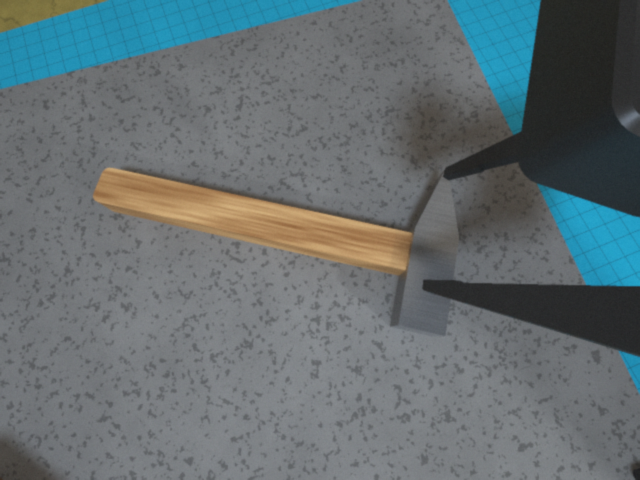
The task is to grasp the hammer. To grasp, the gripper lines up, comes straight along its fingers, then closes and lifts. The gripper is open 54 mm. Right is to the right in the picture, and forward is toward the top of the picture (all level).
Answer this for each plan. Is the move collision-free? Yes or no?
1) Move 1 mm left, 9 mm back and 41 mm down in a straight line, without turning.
Yes
